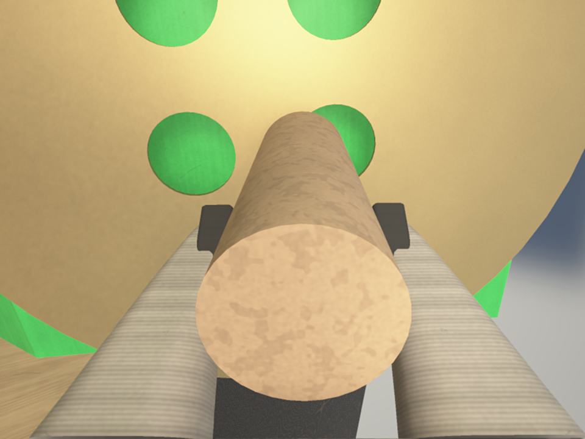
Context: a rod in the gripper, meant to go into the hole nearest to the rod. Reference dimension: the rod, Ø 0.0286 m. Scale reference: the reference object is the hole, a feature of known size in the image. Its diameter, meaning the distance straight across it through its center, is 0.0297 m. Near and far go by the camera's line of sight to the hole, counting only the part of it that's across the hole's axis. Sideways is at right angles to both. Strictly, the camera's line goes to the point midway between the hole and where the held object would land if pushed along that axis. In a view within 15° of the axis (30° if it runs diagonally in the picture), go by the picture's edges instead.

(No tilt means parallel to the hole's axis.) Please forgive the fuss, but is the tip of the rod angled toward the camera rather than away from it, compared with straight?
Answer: No
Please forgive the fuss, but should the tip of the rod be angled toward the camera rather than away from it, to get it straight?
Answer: Yes
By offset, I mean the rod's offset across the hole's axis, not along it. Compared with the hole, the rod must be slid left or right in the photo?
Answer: Right
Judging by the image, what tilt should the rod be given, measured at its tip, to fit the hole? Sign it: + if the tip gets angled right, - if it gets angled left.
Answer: -4°
